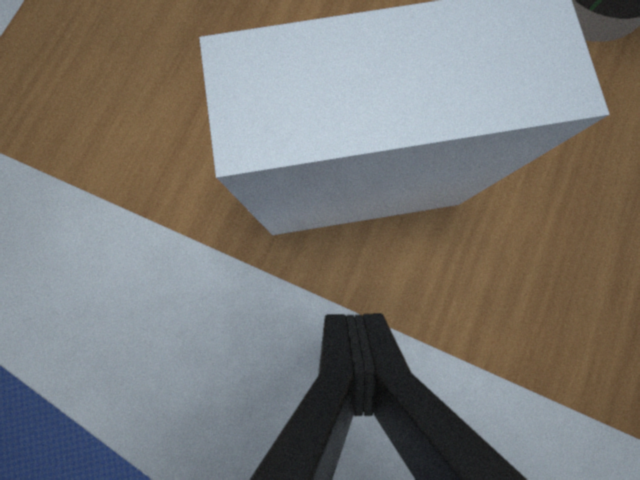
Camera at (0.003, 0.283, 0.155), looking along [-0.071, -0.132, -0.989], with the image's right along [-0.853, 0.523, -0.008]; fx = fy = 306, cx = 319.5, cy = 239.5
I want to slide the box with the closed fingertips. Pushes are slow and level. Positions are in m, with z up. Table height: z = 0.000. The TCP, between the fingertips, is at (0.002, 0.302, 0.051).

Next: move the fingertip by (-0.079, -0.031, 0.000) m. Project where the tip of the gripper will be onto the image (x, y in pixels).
(492, 138)

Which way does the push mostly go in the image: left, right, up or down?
up

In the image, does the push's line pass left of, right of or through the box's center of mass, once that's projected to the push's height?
Right of it

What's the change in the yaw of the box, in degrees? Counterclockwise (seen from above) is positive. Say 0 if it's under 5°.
19
